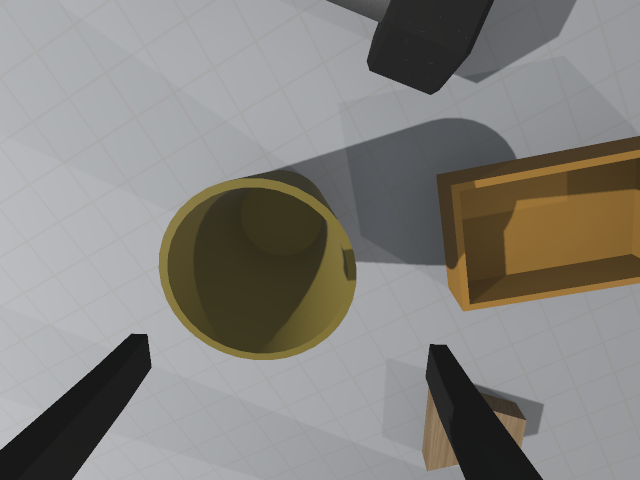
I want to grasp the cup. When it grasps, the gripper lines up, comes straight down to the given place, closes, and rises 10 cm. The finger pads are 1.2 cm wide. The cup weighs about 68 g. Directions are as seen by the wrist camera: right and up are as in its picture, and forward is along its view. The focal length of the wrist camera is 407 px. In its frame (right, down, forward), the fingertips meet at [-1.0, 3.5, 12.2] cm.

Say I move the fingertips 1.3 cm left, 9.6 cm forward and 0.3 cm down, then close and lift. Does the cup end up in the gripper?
No.

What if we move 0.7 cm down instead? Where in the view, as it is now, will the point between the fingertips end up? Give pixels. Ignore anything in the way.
[287, 380]
